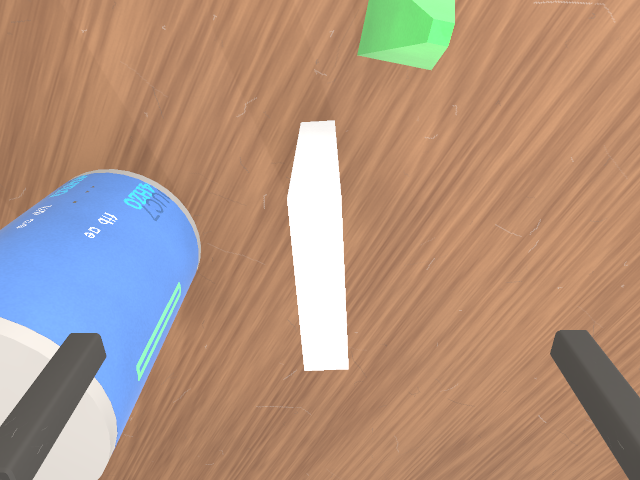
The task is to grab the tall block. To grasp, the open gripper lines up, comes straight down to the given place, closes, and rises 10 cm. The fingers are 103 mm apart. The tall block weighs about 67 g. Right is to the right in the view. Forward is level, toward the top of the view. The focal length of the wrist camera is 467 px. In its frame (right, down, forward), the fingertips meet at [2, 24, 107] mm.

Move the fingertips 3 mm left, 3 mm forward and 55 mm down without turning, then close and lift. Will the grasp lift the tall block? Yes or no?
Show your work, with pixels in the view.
Open fingertips: [161, 227] and [471, 225]
Their height above the table: 61 mm
Way in: clear.
The fingers overlap it by 24 mm from their tips.
Width at the pads: 14 mm
Once gripped, the pads press on it head-on.
Weight: about 67 g
Center of mass: [321, 229], 10 mm horizontally from the middle of where it's gripped
The pads can hold that.
Answer: Yes
